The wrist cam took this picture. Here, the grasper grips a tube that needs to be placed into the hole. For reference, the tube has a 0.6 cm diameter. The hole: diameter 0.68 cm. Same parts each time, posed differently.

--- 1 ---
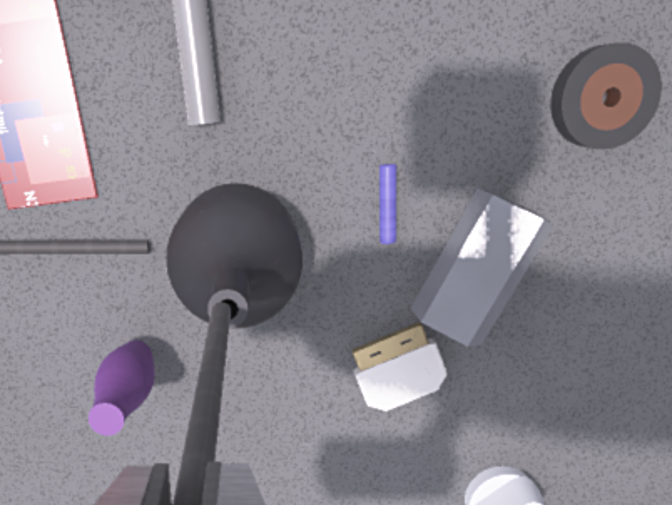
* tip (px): [221, 311]
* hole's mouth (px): [227, 309]
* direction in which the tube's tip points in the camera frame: [-0.01, -0.38, 0.93]

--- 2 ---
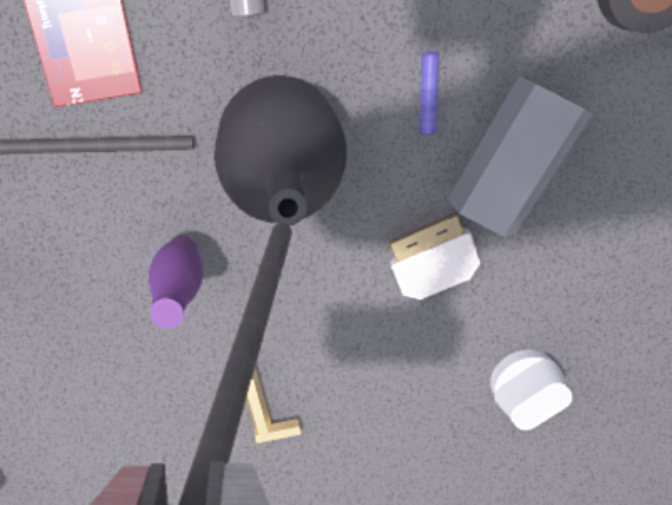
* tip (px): [281, 232]
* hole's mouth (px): [287, 208]
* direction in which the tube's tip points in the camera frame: [0.14, -0.57, 0.81]

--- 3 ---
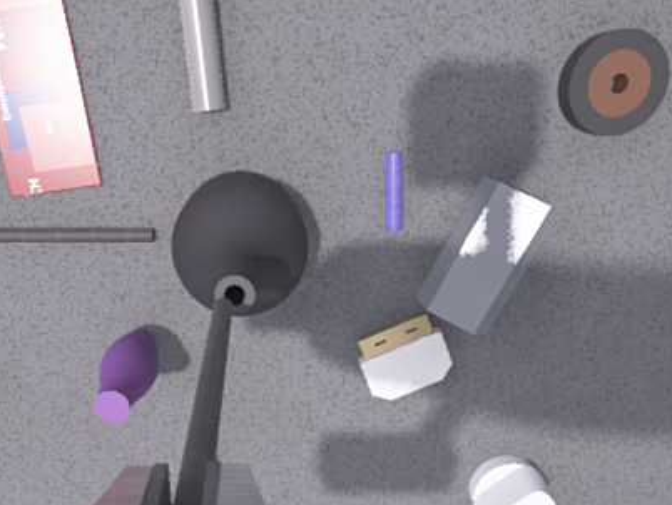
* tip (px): [223, 307]
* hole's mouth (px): [234, 295]
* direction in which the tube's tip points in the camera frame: [-0.01, -0.39, 0.92]
